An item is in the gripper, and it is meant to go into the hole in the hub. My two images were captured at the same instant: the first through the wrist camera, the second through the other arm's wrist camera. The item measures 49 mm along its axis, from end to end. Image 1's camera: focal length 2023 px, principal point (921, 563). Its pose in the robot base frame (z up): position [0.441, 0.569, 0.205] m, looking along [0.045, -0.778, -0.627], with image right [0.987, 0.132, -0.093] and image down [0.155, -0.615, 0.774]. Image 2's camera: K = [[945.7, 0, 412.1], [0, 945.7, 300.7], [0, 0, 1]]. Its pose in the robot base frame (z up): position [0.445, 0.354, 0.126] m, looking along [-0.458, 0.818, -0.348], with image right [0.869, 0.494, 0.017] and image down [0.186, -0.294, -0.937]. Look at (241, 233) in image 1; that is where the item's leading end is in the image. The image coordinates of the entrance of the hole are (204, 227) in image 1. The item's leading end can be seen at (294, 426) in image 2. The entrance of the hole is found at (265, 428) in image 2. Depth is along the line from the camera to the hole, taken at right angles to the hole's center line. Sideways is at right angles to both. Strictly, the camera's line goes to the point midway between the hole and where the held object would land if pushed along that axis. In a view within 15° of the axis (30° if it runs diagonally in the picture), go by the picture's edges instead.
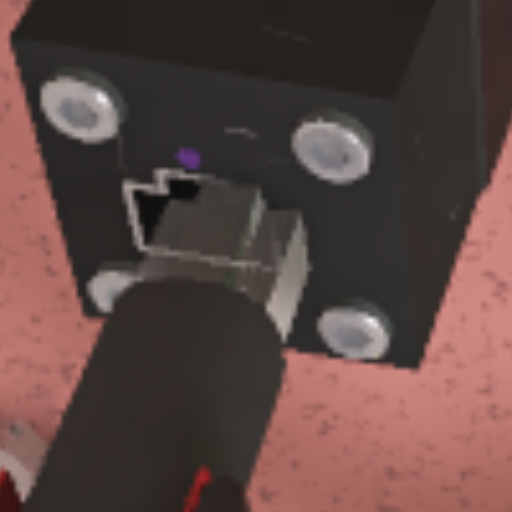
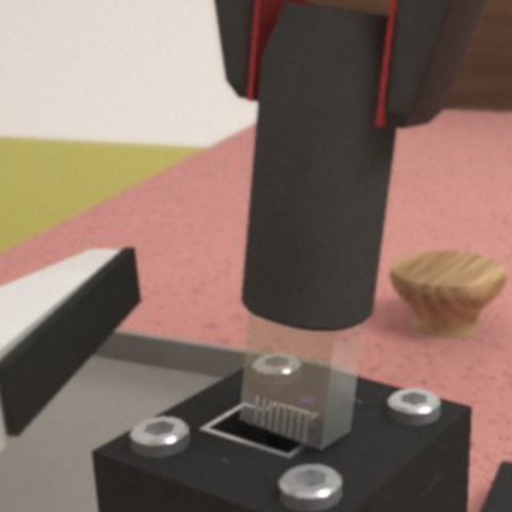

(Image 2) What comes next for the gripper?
Tilt the item's tail end 7 deg to the left, pivoting on its tip. Shift the item 4 mm to the left and 2 mm away from the viewer. Then guide it straight in.
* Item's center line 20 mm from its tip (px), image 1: (185, 377)
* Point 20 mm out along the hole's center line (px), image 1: (130, 384)
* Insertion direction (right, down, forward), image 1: [0.09, -0.77, 0.63]
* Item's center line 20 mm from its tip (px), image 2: (312, 268)
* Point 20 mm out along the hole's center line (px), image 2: (259, 273)
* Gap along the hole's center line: 1 mm
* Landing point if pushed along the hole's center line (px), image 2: (295, 433)
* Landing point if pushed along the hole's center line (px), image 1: (244, 227)
